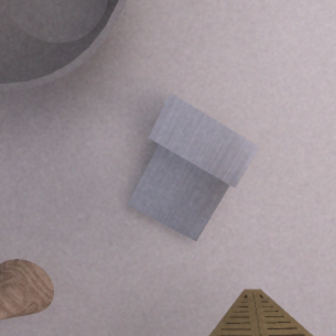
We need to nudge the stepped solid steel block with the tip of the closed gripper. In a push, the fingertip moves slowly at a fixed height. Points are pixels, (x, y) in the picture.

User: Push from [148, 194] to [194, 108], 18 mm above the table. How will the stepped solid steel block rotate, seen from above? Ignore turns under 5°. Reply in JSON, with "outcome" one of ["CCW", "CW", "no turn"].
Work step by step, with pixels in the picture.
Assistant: In the picture, it goes mostly up.
The center of mass is at [198, 158].
The push's line passes left of the center of mass.
Pushing up, left of the center of mass, turns it clockwise.
Answer: {"outcome": "CW"}
